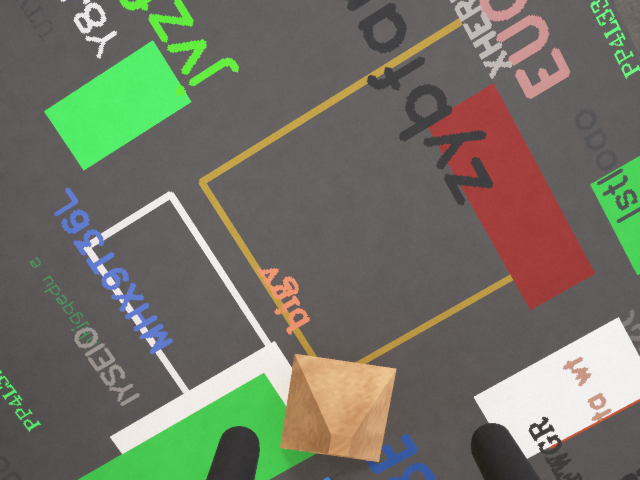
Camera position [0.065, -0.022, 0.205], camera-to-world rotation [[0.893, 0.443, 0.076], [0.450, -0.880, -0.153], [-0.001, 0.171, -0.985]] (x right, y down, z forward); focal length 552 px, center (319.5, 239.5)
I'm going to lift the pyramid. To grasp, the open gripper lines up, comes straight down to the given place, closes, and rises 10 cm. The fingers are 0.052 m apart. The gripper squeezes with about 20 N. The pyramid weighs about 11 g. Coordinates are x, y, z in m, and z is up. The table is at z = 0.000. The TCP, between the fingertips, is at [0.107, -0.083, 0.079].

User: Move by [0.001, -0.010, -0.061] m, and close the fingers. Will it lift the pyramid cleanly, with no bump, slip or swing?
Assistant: No.

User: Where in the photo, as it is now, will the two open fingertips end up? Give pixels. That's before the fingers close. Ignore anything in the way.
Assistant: [267, 379] and [412, 377]

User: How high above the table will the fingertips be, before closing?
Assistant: 0.018 m

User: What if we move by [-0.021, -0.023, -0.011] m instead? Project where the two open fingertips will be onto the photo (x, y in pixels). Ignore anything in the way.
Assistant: [156, 461] and [349, 459]

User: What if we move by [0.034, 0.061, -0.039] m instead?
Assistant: [462, 257] and [633, 255]
